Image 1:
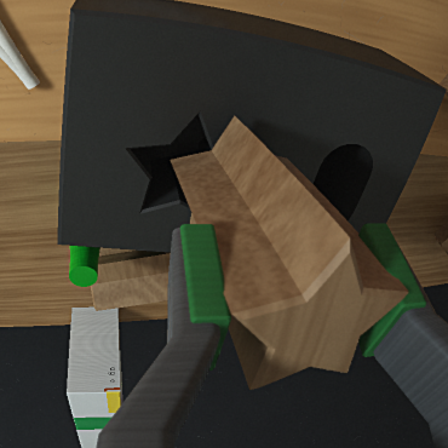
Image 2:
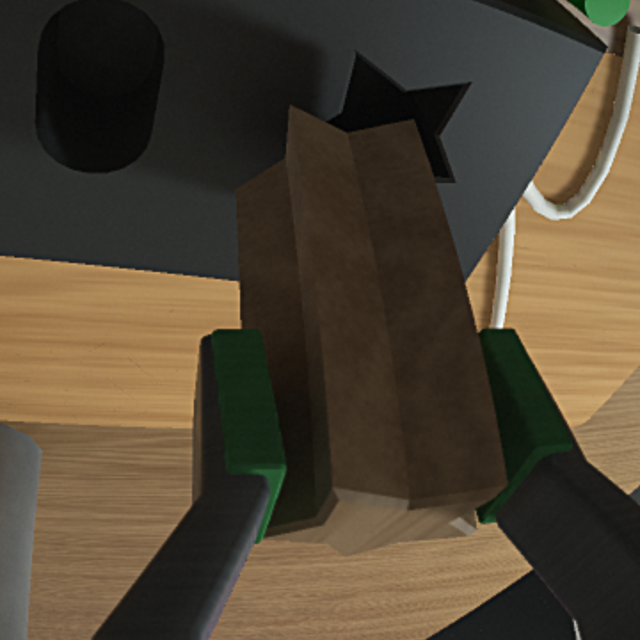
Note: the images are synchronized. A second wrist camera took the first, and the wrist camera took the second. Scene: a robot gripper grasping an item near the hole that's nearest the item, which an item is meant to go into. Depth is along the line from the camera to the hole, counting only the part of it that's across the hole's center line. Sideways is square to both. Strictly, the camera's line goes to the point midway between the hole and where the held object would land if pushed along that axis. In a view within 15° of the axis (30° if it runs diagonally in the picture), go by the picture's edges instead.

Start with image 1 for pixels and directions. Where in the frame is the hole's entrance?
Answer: [186, 173]
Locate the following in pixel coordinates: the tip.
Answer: [228, 175]
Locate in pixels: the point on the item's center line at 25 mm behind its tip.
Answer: [249, 208]
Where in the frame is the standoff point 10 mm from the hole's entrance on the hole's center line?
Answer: [190, 187]
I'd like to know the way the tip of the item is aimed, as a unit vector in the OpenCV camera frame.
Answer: [-0.08, -0.51, 0.85]
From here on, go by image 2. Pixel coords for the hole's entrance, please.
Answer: [384, 139]
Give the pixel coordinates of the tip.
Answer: [333, 171]
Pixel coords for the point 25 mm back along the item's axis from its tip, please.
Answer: [349, 258]
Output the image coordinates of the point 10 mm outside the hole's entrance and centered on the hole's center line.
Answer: [395, 164]
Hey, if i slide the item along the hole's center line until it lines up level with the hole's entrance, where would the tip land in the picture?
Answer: [326, 148]
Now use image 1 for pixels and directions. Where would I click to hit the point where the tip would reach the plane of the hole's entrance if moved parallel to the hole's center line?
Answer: [222, 163]
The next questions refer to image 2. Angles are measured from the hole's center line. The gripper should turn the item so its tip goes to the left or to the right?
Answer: So the tip goes to the left.
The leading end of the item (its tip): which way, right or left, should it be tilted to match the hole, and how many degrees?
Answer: Left, 5°
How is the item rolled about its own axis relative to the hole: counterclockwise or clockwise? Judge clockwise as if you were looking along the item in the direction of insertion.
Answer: Counterclockwise
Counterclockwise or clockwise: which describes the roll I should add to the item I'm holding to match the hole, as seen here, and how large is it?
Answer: Clockwise, 7°.
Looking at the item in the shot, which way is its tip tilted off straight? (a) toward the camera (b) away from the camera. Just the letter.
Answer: a
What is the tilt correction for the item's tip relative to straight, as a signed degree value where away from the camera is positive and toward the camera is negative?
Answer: +5°
